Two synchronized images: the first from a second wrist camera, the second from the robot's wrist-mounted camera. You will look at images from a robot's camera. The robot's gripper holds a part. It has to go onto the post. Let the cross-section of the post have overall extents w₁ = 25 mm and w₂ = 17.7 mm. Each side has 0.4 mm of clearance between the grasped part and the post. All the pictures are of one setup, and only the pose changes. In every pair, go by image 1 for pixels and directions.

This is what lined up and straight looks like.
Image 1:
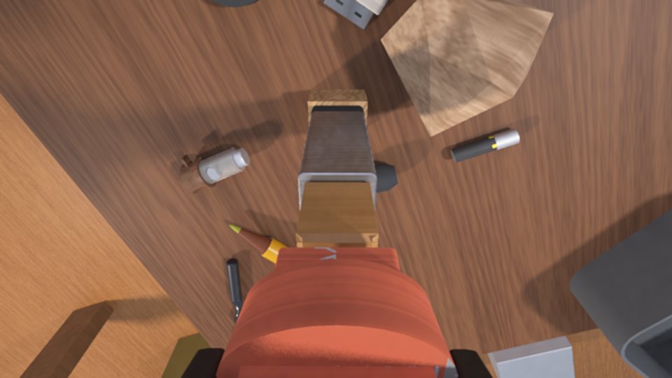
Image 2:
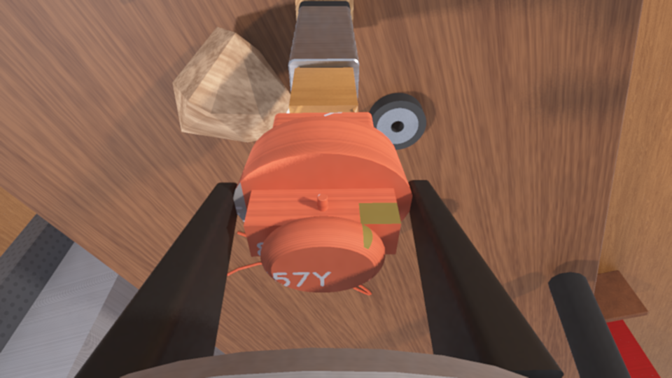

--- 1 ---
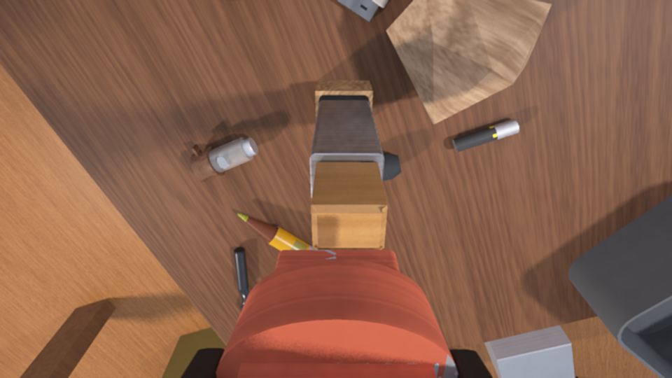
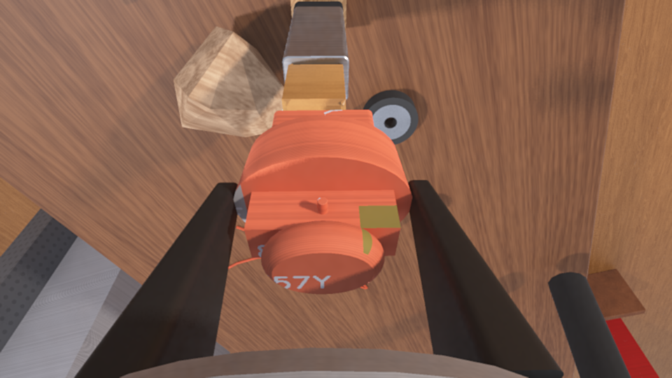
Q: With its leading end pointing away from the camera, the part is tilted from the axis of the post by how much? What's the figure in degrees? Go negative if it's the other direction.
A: 3
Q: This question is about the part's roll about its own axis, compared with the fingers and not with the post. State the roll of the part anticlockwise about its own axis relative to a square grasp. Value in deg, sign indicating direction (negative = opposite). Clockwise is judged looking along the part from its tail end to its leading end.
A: 0
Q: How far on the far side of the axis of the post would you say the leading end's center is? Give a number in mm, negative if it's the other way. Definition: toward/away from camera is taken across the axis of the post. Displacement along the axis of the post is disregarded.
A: 4

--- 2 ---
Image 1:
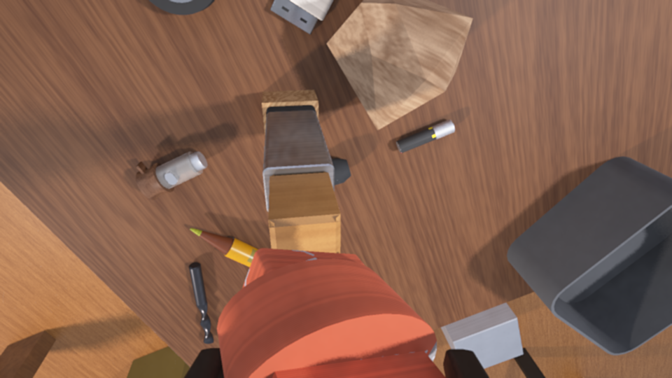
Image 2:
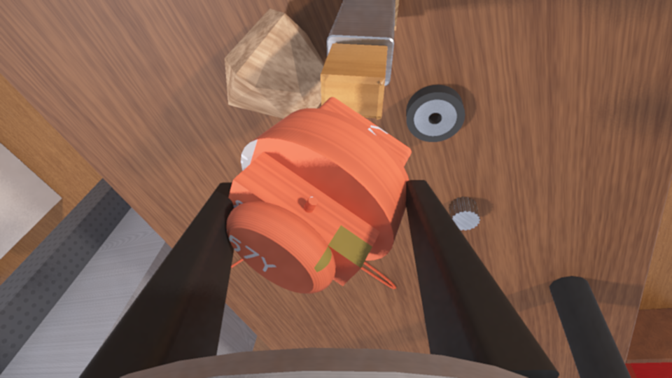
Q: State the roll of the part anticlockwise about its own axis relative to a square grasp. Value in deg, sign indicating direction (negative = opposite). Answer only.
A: -24
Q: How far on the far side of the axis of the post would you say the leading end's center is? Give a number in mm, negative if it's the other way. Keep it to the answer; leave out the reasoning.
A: -4
